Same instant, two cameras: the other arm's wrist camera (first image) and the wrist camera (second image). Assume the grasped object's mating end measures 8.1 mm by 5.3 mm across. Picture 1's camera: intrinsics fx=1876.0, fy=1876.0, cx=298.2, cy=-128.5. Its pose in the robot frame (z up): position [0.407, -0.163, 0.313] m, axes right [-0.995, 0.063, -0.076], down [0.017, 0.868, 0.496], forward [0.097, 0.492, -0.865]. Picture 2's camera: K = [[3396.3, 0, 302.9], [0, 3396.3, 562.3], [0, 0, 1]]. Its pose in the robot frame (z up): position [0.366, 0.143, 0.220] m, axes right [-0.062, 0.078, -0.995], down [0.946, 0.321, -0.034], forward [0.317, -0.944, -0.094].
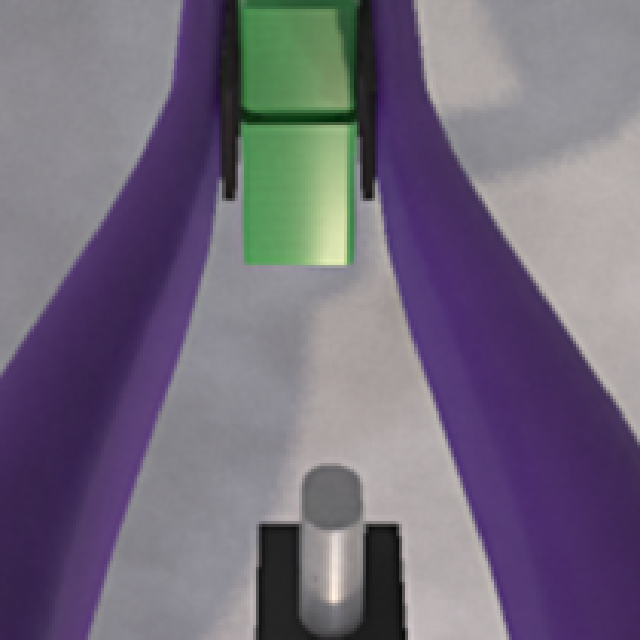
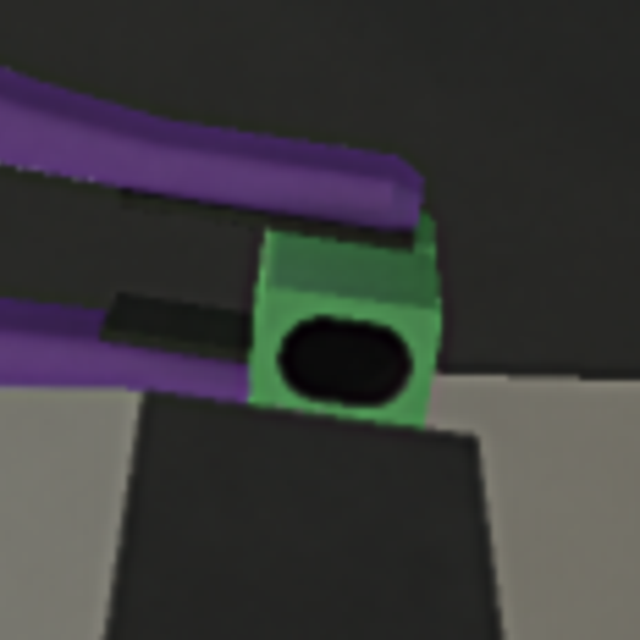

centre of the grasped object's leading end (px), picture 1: [331, 496]
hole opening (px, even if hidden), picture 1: [298, 220]
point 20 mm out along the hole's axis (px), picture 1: [298, 417]
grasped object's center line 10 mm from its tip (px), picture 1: [330, 585]
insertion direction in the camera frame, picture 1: [0.00, -0.90, -0.43]
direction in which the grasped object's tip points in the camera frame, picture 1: [0.00, -0.90, -0.43]
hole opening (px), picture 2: [345, 362]
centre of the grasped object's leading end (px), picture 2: [295, 450]
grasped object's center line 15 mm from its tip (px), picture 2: [293, 547]
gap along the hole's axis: 26 mm
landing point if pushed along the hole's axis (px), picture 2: [298, 314]
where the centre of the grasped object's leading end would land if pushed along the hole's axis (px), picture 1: [334, 246]
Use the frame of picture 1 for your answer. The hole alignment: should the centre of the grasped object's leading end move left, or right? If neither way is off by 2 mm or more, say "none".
left
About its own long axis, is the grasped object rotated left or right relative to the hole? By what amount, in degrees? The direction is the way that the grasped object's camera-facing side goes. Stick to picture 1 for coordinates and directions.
0°
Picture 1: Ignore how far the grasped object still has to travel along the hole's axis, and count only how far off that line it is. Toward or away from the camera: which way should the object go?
Away from the camera
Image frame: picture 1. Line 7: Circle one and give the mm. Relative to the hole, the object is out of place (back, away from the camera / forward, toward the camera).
Forward, toward the camera, 3 mm
